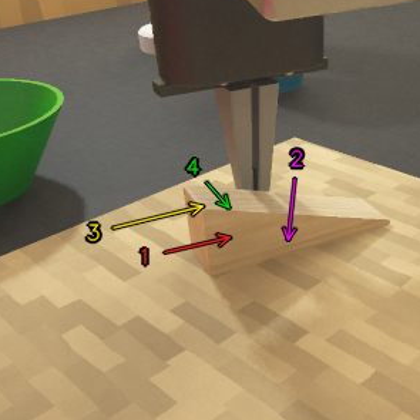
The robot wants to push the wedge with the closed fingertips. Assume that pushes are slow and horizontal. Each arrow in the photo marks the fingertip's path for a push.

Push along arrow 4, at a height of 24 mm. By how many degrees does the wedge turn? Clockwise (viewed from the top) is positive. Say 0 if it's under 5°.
-14
